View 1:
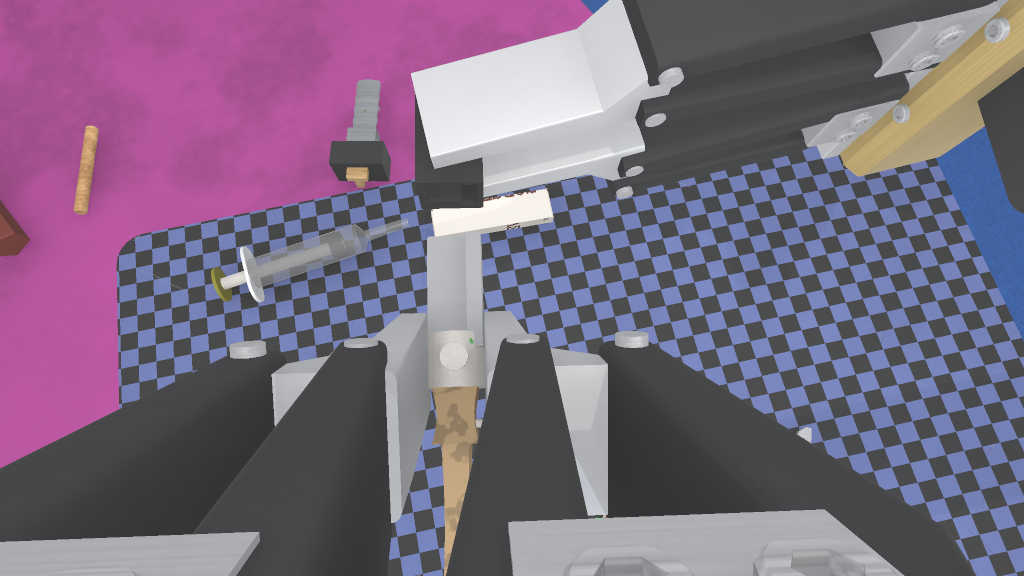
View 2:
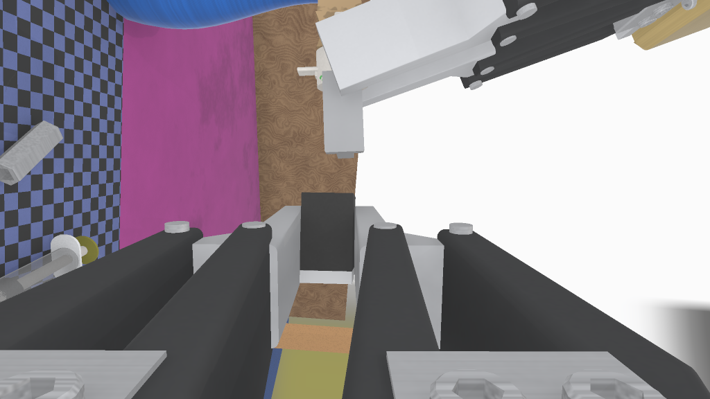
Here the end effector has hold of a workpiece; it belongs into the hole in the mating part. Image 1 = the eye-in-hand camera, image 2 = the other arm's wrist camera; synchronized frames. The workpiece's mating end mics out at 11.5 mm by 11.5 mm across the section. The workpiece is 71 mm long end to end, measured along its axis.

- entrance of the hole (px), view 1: (451, 196)
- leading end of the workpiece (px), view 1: (454, 239)
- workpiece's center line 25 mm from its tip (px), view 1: (456, 353)
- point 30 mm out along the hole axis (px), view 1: (453, 323)
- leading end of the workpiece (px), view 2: (345, 155)
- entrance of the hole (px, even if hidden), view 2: (329, 194)
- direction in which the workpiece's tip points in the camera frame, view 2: [0.04, 1.00, -0.08]
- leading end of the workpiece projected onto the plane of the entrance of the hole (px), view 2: (344, 194)
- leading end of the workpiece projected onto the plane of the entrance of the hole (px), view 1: (453, 188)
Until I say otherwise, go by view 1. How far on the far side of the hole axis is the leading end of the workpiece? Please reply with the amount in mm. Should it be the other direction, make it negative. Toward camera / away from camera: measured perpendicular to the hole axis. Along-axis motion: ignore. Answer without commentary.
-4.5
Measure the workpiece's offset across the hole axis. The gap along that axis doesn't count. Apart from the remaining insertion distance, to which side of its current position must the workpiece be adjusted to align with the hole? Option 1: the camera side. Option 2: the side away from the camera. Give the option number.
2
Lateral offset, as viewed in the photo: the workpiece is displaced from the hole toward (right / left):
Right
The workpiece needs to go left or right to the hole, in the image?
Left
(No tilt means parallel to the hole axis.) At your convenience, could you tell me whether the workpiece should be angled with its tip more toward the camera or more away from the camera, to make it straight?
Away
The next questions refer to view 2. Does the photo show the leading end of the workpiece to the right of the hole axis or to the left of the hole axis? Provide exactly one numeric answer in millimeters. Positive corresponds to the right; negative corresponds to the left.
+4.4
